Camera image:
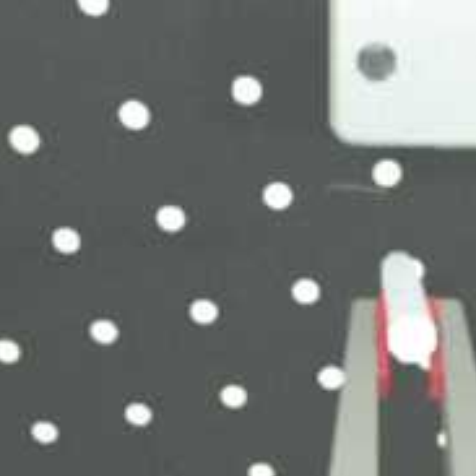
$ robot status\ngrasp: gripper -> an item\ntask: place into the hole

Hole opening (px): [376, 62]
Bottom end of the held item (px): [398, 270]
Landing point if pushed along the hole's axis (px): [397, 251]

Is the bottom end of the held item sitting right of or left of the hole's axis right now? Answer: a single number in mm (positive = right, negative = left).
3

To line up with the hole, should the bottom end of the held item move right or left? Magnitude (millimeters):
Left, 3 mm

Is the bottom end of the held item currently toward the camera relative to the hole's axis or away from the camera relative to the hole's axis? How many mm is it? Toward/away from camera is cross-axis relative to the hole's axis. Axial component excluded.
Away, 43 mm

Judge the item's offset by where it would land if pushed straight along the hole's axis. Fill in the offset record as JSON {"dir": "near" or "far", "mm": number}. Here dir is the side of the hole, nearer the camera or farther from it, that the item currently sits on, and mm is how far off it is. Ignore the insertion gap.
{"dir": "far", "mm": 43}

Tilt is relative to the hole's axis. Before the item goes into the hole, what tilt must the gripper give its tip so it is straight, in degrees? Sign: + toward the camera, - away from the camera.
+18°

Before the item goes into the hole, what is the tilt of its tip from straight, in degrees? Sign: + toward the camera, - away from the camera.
-18°
